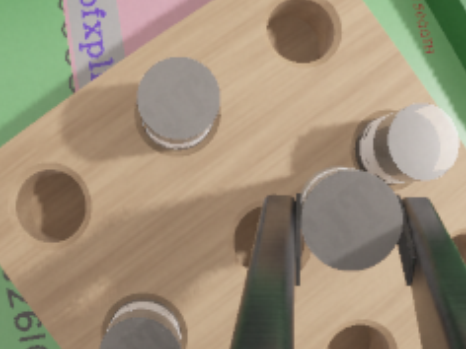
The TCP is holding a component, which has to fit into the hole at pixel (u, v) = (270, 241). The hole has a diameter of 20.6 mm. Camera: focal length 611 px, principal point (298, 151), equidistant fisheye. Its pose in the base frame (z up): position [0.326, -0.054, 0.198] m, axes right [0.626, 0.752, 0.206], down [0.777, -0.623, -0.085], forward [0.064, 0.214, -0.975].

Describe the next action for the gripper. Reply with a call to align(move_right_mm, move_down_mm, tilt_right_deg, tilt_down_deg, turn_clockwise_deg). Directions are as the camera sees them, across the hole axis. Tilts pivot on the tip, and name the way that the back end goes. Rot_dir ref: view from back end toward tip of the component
align(-16.4, 10.8, 11, -5, 0)
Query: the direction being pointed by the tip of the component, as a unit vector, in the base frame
[0.07, 0.20, -0.98]
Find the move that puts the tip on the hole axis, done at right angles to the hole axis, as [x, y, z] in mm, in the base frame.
[-2.2, -19.5, 0.0]
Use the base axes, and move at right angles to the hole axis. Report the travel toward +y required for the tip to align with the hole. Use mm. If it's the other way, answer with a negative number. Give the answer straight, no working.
-19.5
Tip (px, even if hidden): (336, 203)
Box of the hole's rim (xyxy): [234, 205, 306, 277]
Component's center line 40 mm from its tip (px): (349, 217)
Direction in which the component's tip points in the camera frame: [-0.01, 0.01, 1.00]
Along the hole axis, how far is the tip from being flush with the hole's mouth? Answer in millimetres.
Hard to tell from nearly end-on: about 6 to 25 mm. A look from the side would help.
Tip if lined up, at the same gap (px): (276, 243)
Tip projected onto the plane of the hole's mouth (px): (327, 203)
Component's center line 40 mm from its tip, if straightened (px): (386, 202)
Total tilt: 12.4 degrees
